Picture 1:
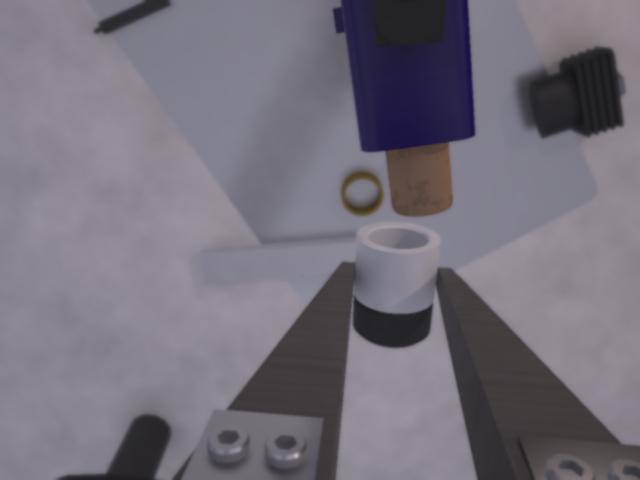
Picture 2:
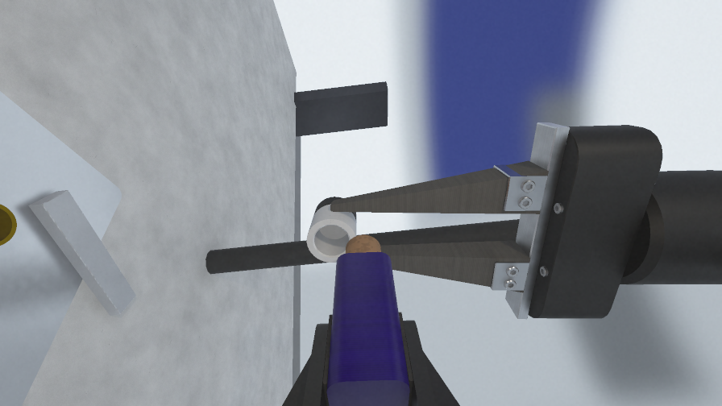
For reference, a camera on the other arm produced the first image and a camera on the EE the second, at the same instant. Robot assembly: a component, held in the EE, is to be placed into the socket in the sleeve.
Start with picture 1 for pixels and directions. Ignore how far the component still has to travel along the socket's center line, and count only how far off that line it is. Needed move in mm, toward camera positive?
-15 mm

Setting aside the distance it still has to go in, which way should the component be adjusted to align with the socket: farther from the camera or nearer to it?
Farther
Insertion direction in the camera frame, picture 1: [-0.02, 0.92, 0.38]
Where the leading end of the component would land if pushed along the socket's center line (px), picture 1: [417, 259]
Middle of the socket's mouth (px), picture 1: [398, 236]
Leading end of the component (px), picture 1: [422, 206]
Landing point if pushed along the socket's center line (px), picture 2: [362, 232]
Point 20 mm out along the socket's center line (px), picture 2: [328, 264]
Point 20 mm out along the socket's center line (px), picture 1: [403, 170]
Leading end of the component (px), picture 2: [363, 247]

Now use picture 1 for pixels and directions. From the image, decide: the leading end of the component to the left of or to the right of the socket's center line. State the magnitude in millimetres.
6 mm right

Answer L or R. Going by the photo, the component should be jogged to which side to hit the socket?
L
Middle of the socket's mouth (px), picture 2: [331, 241]

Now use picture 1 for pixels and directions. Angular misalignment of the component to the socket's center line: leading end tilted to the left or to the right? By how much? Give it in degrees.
10° right

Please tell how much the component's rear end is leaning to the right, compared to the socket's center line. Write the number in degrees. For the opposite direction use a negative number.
-10
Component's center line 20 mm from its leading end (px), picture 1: [414, 129]

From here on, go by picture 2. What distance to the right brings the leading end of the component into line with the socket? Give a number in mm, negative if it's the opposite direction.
-15

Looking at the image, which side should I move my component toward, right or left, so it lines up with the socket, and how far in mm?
Left, 15 mm
